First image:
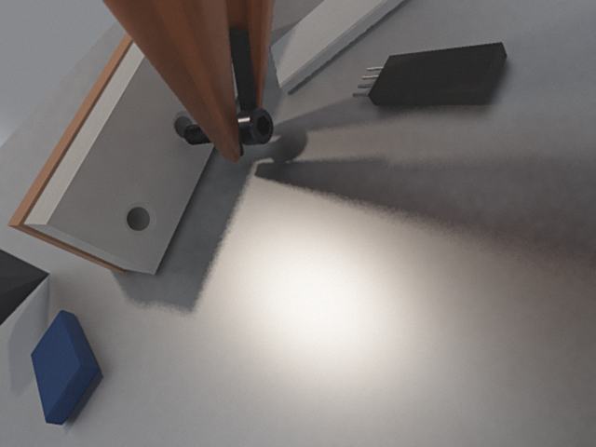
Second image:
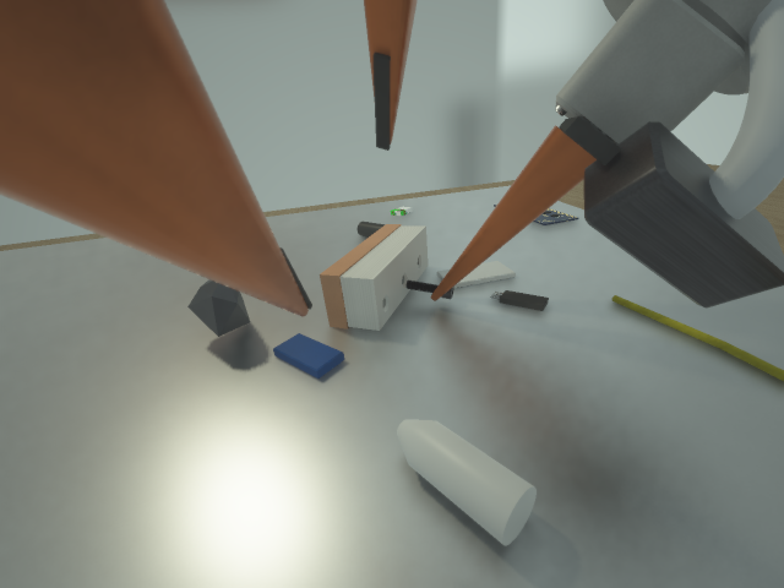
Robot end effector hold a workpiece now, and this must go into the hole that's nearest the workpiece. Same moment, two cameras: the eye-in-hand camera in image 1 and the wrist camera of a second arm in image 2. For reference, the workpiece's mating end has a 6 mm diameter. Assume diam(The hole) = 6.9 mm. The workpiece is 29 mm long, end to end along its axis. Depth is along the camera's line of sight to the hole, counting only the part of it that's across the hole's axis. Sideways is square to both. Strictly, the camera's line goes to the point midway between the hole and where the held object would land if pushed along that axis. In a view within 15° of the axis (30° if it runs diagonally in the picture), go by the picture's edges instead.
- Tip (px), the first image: [191, 135]
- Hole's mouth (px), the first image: [186, 126]
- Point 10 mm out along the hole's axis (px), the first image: [206, 121]
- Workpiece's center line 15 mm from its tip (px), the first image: [225, 130]
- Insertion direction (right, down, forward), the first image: [-0.72, -0.01, 0.69]
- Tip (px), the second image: [407, 284]
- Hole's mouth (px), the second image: [404, 280]
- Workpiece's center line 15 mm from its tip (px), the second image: [430, 288]
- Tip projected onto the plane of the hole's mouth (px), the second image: [403, 283]
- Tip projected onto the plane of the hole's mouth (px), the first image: [186, 136]
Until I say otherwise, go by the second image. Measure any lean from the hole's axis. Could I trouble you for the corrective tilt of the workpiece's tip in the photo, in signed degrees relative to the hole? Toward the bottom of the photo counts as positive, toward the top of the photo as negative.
+5°
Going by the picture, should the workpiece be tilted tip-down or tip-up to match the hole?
tip-down
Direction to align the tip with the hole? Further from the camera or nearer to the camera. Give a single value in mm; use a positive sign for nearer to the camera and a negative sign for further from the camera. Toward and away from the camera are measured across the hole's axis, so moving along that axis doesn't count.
-2.1
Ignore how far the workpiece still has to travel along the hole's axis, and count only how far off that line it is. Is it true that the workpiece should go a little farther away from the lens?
Yes
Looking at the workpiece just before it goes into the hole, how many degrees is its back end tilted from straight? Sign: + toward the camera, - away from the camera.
-3°
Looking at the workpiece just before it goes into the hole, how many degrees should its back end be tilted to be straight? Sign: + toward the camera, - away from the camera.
+3°
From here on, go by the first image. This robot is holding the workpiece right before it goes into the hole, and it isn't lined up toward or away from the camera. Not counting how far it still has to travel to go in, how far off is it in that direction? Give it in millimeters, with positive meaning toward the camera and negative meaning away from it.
+1.4 mm
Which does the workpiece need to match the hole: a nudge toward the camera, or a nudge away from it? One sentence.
It needs a nudge away from the camera.
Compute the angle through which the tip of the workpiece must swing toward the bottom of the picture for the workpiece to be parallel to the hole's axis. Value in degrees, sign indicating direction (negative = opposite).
5
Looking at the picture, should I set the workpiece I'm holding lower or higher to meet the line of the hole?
higher
